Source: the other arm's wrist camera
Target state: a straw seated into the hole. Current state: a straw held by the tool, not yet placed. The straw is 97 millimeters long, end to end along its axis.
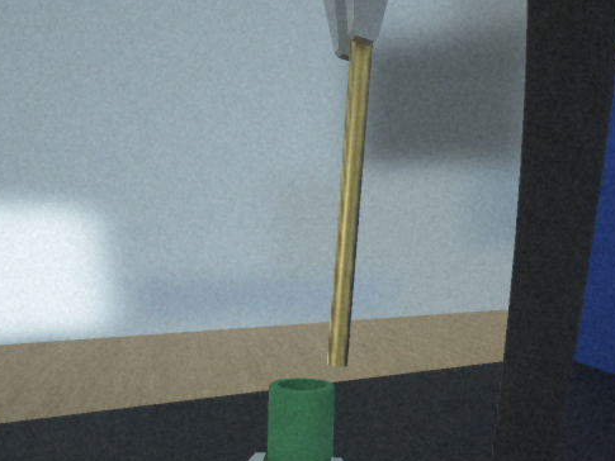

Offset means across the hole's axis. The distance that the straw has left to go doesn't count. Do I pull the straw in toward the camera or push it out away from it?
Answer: Pull it in toward the camera, 4 mm.
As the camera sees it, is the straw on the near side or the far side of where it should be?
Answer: the far side
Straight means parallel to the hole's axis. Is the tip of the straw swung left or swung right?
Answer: It's swung left.
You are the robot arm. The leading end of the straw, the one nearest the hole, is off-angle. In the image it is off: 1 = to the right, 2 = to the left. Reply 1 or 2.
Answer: 2
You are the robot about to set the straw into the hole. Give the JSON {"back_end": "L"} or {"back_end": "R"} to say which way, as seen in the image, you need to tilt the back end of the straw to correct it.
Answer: {"back_end": "L"}
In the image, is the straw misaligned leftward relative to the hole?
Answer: No
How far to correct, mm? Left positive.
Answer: 10 mm
